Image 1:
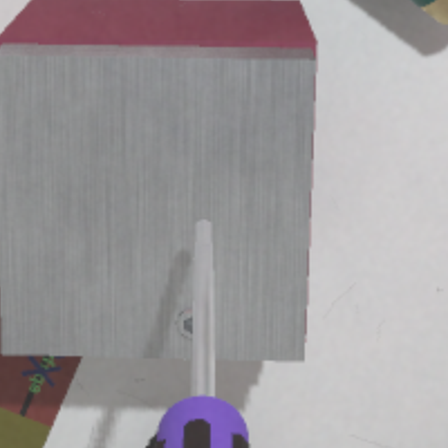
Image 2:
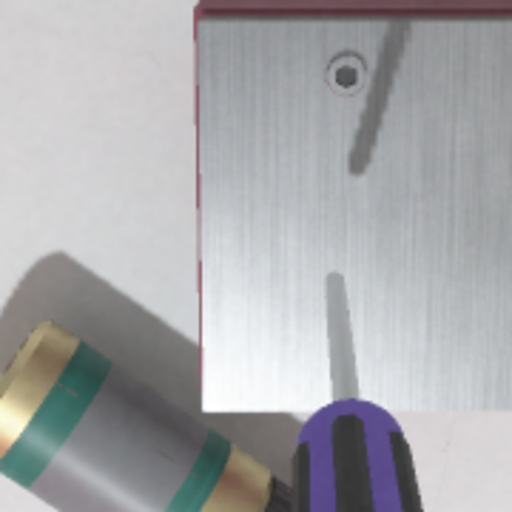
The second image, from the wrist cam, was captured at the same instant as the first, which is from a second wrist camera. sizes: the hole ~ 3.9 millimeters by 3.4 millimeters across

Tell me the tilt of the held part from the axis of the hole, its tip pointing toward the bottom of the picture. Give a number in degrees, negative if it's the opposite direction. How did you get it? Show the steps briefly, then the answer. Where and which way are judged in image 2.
Tip at (334, 280)
50 mm back along its center line: (343, 375)
If it were straight, that would be at (346, 378)
The difference has a component of 3.1 px toward the top of the picture
At about 7.69 px/mm, that's 3.1 / 7.69 = 0.4 mm
Its rear end leans asin(0.4 / 50) = 0° that way
=> 0

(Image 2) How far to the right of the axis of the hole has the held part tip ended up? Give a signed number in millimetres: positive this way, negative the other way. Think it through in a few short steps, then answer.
Tip at (334, 280), hole at (346, 76)
Gap along the axis ≈ 19.3 mm
Pushed straight in, it lands at (331, 252)
Its miss has a component of 13.6 px to the left
Scale that way ≈ 6.1 px/mm
Offset = 13.6 / 6.1 = 2.2 mm
=> -2.2

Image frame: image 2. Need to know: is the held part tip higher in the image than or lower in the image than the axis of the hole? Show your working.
Tip at (334, 280), hole at (346, 76)
Gap along the axis ≈ 19.3 mm
Pushed straight in, it lands at (331, 252)
Its miss has a component of 176.3 px toward the bottom of the picture
Scale that way ≈ 6.06 px/mm
Offset = 176.3 / 6.06 = 29.1 mm
=> Lower

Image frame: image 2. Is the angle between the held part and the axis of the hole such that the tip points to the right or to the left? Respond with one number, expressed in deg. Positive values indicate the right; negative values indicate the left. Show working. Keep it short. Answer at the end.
Tip at (334, 280)
50 mm back along its center line: (343, 375)
If it were straight, that would be at (346, 378)
The difference has a component of 2.6 px to the left
At about 8.06 px/mm, that's 2.6 / 8.06 = 0.3 mm
Its rear end leans asin(0.3 / 50) = 0° that way
=> 0

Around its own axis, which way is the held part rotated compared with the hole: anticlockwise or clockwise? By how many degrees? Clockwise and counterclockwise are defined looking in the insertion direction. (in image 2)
Can't tell exactly from this view: somewhere between 6 degrees clockwise and 26 degrees anticlockwise. I'd look again from closer, or from another side.
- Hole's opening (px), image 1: (192, 325)
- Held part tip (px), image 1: (203, 226)
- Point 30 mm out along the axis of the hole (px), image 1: (189, 392)
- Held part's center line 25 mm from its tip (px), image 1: (203, 277)
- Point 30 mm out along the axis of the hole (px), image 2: (354, 100)
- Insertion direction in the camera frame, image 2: [0.00, -0.30, 0.96]
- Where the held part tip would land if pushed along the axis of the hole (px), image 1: (204, 194)
